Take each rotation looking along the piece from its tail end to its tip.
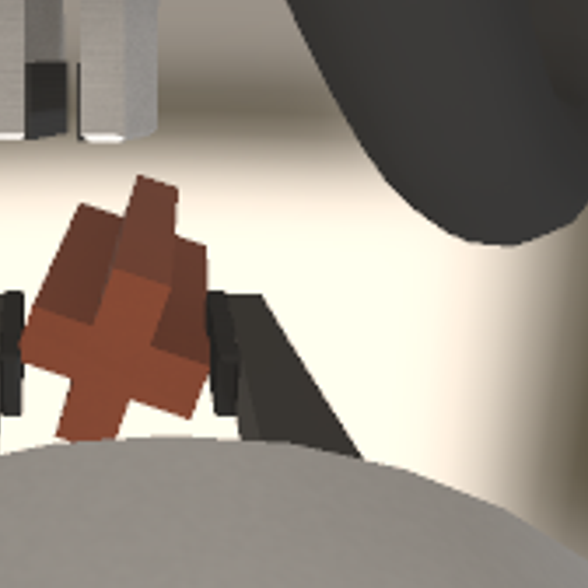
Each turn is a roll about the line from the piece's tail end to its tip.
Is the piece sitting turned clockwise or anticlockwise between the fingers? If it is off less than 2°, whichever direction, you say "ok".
Clockwise

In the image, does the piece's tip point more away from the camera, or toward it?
Away

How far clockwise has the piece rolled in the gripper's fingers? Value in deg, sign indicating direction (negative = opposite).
18
